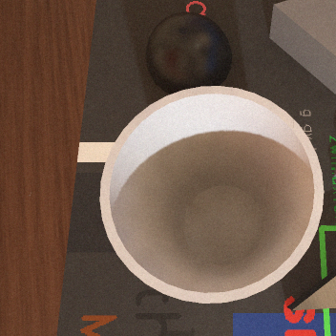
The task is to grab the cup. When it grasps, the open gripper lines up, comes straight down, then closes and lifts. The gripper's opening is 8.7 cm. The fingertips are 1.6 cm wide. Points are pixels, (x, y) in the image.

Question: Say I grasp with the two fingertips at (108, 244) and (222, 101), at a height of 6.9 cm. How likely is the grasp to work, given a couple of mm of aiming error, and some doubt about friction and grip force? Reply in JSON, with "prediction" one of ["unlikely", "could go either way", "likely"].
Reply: {"prediction": "could go either way"}
